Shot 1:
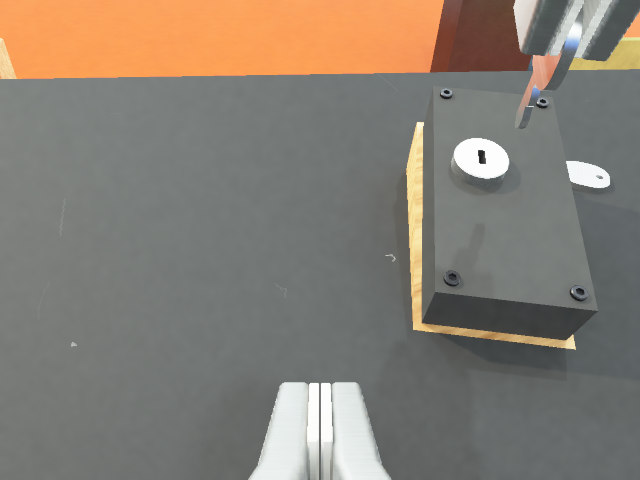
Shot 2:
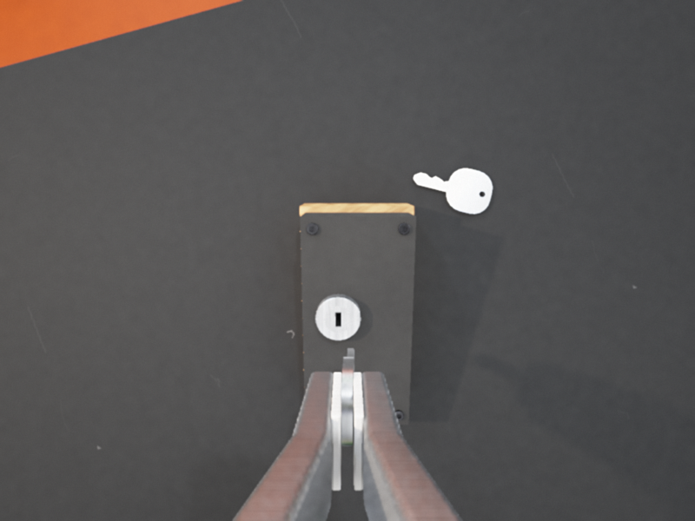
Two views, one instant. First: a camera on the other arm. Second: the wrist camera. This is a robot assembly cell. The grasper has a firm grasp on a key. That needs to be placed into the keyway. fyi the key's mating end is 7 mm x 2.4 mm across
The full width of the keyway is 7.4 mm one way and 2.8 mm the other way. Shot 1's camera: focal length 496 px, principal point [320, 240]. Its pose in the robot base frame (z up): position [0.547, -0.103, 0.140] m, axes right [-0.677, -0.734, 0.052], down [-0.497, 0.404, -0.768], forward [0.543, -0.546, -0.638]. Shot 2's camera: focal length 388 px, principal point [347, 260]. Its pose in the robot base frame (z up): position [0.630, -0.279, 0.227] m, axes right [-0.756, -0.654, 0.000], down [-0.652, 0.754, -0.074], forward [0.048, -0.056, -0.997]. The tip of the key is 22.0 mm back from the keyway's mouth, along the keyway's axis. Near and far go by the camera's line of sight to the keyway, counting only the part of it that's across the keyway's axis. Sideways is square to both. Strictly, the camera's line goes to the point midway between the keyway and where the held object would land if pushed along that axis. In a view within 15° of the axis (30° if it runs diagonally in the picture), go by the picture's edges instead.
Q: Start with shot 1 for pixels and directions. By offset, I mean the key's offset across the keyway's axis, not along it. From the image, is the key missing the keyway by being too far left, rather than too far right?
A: No
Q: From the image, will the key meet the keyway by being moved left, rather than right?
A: Yes
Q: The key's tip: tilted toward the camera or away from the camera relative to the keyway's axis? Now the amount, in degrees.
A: away, 2.0 degrees
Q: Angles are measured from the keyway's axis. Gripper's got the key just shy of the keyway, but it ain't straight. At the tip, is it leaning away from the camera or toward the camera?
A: Away
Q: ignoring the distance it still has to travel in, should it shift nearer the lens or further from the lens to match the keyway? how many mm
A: further from the lens, 3.8 mm
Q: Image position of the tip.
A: [518, 126]
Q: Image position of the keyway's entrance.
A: [481, 157]
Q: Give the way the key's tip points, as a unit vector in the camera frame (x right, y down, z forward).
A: [0.02, 0.55, 0.84]
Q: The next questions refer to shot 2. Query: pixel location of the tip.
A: [350, 352]
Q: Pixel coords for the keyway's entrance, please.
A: [338, 319]
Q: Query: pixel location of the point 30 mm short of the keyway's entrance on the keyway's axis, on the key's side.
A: [336, 346]
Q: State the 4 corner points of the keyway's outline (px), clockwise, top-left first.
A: [335, 311], [341, 311], [341, 327], [335, 327]
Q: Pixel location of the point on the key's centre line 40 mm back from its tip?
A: [347, 412]
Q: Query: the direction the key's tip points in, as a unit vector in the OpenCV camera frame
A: [0.04, -0.23, 0.97]
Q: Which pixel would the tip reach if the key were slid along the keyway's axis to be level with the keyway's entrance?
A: [350, 332]
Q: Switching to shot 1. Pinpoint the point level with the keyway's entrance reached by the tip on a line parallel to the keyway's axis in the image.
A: [498, 170]
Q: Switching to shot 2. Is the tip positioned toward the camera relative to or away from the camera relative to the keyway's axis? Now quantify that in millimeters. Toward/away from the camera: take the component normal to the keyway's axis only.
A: away, 6.1 mm
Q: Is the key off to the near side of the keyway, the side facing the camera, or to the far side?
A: far
